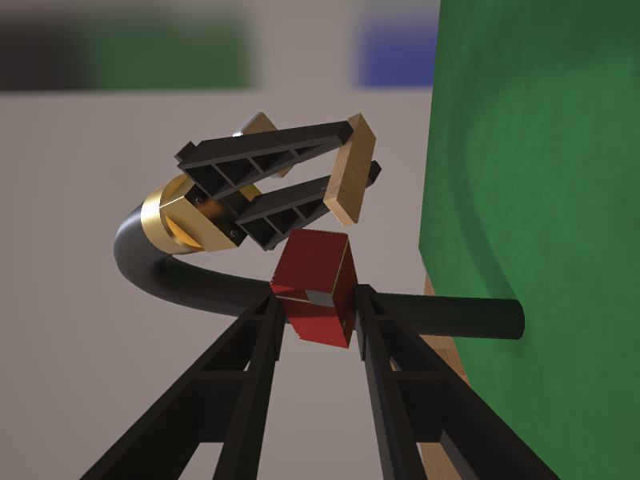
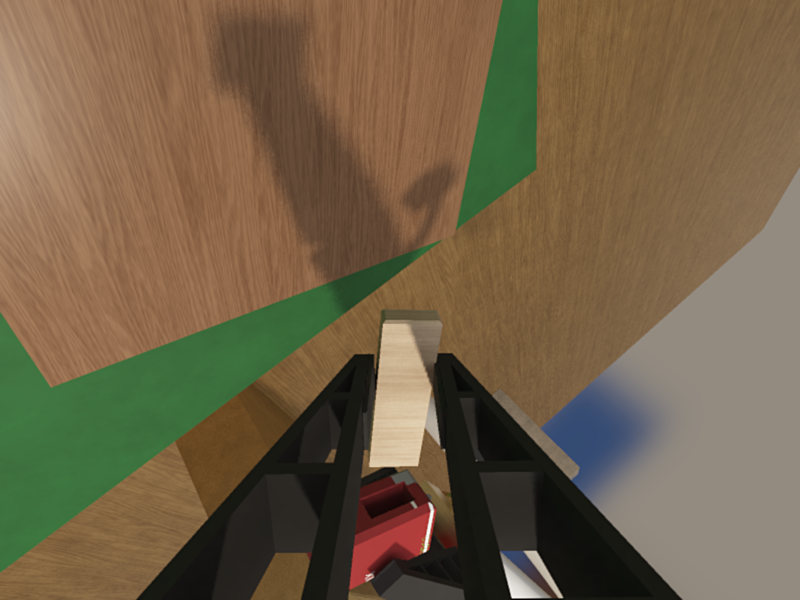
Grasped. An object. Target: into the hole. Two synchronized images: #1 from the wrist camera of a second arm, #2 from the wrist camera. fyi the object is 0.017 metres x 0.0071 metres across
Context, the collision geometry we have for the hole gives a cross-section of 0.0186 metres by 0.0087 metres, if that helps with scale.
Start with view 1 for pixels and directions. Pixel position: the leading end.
[340, 213]
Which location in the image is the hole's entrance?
[327, 251]
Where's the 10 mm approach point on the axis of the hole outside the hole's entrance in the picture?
[333, 232]
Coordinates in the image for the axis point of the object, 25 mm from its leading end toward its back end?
[350, 174]
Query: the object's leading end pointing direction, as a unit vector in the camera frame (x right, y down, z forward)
[-0.22, 0.77, -0.60]
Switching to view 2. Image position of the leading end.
[392, 459]
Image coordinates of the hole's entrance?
[388, 499]
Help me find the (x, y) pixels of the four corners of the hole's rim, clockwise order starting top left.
[360, 499], [403, 482], [415, 499], [371, 518]
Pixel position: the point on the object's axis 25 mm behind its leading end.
[399, 408]
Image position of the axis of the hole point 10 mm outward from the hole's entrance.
[390, 480]
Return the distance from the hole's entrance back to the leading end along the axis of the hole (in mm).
20.1
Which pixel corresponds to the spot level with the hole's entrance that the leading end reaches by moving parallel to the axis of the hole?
[387, 498]
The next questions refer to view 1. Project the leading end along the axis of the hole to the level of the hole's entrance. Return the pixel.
[327, 251]
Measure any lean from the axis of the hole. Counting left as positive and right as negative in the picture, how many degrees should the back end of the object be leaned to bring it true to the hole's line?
-3°
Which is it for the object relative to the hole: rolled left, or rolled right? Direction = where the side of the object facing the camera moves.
left
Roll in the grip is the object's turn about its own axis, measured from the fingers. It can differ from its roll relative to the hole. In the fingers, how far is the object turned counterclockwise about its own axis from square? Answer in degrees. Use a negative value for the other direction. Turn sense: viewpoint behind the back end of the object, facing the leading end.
6
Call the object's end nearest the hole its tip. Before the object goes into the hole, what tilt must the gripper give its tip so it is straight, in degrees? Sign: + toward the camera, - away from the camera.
-3°
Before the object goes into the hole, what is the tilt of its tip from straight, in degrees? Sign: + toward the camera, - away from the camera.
+3°
